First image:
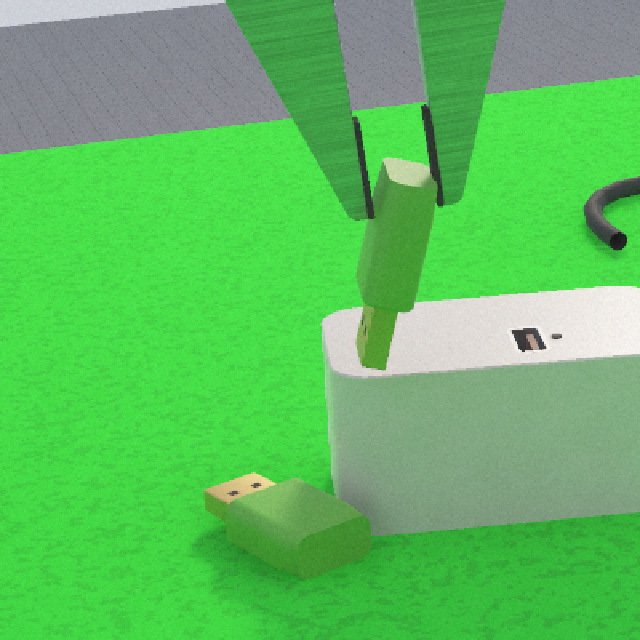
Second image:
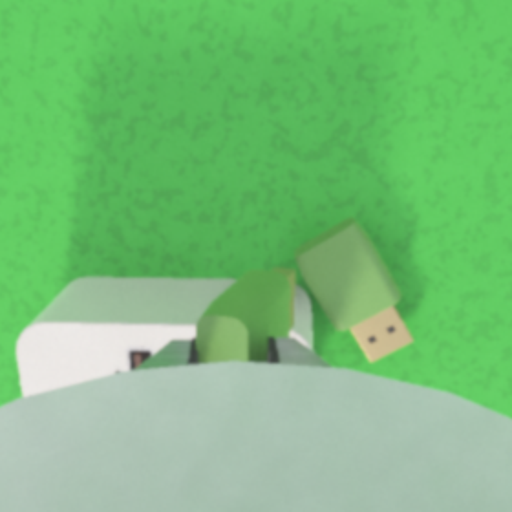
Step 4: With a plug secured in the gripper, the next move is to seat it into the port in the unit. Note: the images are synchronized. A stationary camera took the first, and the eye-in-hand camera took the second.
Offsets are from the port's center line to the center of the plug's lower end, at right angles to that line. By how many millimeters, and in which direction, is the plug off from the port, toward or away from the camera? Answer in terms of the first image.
25.5 mm toward the camera

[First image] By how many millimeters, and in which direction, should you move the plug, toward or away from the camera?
25.5 mm away from the camera

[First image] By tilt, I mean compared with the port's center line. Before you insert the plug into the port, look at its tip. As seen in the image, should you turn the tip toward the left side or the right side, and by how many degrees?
The right side, 15 degrees

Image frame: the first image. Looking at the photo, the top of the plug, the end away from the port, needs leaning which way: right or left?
left

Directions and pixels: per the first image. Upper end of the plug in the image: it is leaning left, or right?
right

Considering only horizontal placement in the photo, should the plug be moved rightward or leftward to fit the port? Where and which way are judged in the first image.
It should be moved rightward.
